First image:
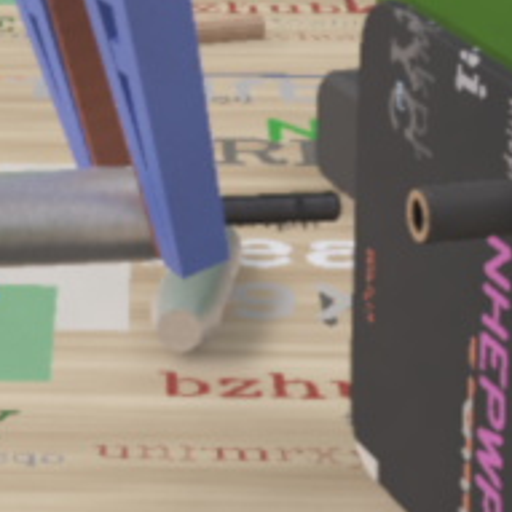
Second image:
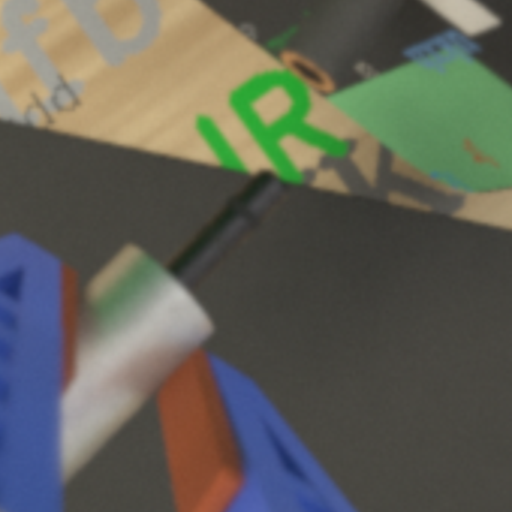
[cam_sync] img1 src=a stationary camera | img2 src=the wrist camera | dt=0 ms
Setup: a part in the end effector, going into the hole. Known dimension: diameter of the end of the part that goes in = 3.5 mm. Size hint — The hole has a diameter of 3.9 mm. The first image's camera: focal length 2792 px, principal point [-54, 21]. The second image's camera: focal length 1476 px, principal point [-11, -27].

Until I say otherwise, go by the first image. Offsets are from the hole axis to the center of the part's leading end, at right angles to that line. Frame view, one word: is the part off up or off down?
up
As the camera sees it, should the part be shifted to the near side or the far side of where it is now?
the far side
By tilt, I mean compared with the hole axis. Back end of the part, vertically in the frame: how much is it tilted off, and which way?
3°, up
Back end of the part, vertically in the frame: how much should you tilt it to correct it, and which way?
3°, down
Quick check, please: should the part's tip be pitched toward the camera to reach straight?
No
